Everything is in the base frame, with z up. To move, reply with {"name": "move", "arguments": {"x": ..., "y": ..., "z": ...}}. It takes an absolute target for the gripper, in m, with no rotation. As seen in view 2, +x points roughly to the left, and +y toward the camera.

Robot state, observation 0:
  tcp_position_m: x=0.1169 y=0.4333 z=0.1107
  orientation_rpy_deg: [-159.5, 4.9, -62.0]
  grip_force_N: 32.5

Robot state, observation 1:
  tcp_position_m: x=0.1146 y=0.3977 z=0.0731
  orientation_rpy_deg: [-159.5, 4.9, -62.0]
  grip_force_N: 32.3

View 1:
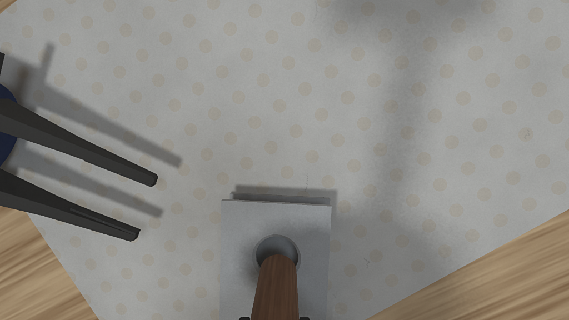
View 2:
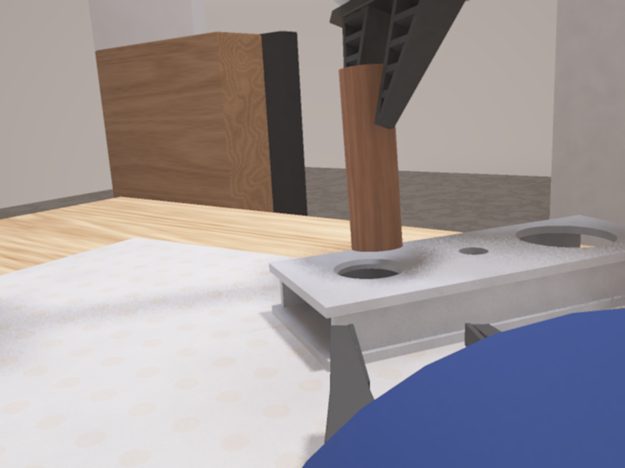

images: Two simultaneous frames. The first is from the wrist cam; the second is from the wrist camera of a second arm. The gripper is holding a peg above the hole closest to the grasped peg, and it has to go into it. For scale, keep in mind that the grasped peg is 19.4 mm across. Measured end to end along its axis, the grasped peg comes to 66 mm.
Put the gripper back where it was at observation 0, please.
{"name": "move", "arguments": {"x": 0.1169, "y": 0.4333, "z": 0.1107}}
